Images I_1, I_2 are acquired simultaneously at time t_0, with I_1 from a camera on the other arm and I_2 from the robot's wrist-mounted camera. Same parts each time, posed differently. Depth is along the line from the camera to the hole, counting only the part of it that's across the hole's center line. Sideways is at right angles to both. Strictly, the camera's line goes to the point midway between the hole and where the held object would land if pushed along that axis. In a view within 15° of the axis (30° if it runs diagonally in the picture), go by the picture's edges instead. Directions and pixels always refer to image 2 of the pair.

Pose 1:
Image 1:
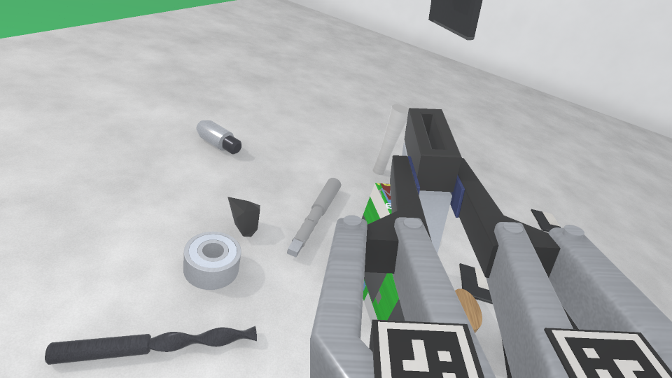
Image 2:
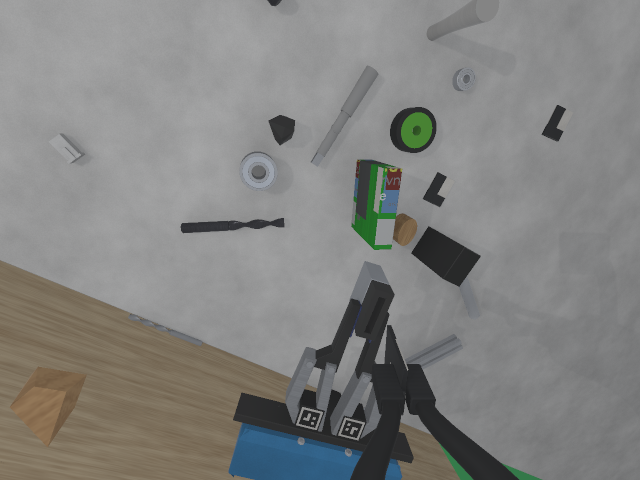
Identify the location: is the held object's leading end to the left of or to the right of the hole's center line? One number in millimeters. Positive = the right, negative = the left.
2
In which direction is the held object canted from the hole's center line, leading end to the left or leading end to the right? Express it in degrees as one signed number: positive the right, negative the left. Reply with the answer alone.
0
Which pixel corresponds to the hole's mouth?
[374, 316]
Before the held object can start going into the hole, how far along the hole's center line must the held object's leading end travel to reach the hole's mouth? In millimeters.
32 mm

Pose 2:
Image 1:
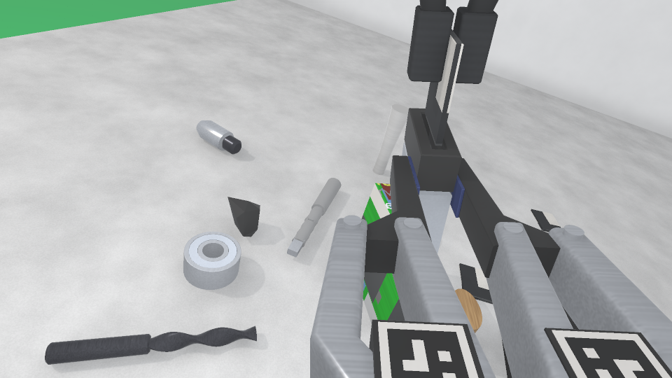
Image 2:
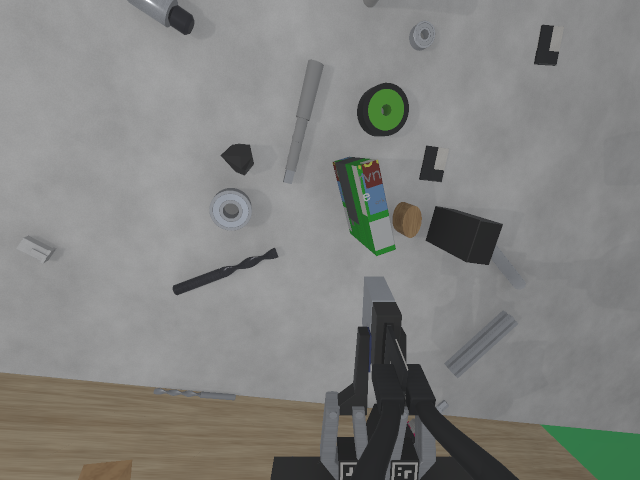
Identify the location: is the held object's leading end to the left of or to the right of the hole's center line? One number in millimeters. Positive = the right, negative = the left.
0
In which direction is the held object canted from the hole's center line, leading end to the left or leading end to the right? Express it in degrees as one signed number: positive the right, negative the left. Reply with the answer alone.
0
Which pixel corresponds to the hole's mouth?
[387, 345]
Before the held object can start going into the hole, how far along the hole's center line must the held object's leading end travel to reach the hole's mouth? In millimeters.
0 mm

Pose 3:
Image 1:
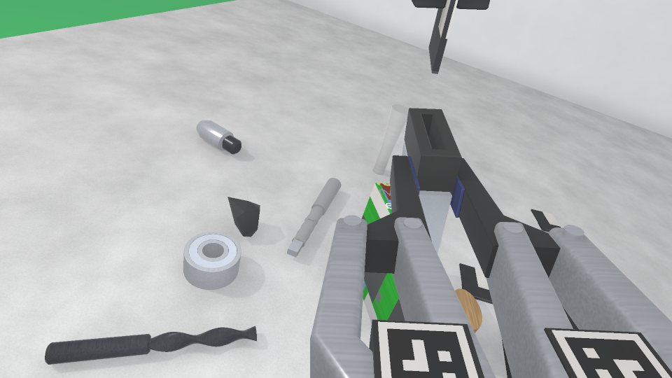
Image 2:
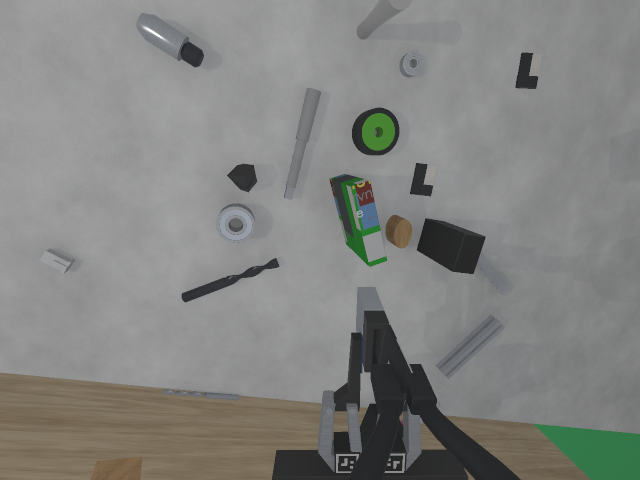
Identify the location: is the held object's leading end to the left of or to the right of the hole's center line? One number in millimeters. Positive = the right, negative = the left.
5
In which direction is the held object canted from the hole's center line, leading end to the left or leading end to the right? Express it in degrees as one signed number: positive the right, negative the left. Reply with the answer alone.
-3
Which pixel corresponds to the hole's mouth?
[376, 348]
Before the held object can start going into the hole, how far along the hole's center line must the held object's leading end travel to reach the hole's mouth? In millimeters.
18 mm

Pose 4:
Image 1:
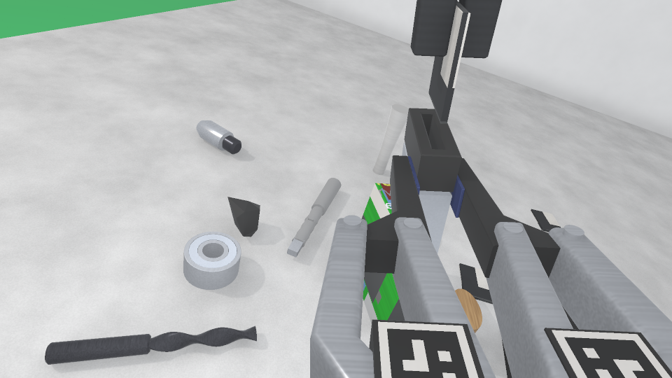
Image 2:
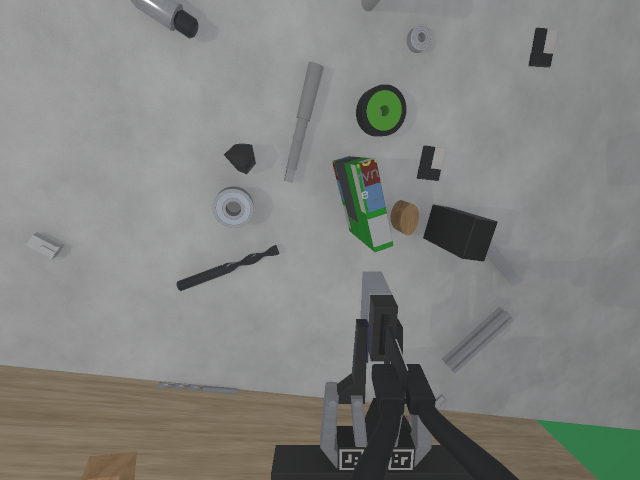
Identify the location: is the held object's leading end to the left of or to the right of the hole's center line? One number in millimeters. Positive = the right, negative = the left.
0
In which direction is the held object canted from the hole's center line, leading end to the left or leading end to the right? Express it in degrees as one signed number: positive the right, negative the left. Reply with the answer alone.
0
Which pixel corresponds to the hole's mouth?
[384, 335]
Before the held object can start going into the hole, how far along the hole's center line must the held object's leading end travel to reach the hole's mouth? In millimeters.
8 mm

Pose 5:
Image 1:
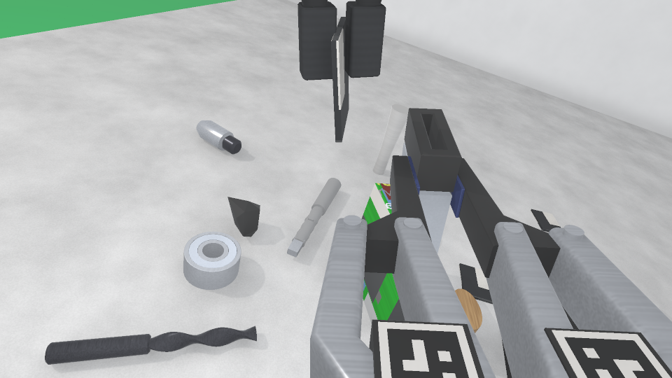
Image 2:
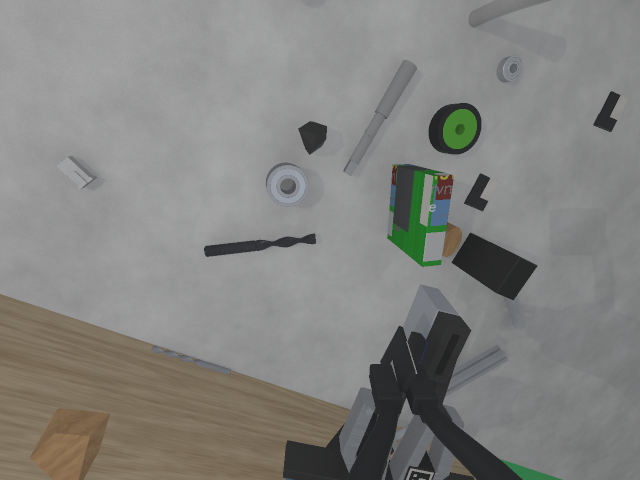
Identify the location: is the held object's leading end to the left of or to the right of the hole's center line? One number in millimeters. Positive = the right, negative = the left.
-24
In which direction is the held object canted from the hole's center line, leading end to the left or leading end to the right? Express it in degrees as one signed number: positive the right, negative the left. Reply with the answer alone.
4
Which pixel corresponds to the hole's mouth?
[447, 355]
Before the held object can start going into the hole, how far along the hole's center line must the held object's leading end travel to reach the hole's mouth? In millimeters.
1 mm
